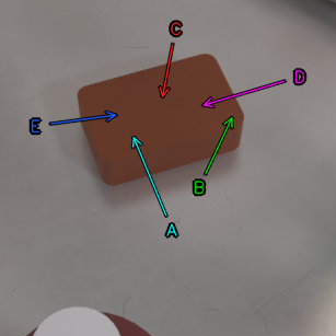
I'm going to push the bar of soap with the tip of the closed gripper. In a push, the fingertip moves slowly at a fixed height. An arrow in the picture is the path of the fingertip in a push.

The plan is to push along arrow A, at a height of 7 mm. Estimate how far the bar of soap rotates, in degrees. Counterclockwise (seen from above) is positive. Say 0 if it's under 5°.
-26

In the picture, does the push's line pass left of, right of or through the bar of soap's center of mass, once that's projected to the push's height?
Left of it

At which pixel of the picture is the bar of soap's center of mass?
(159, 118)

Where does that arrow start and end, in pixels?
From (166, 216) to (133, 137)
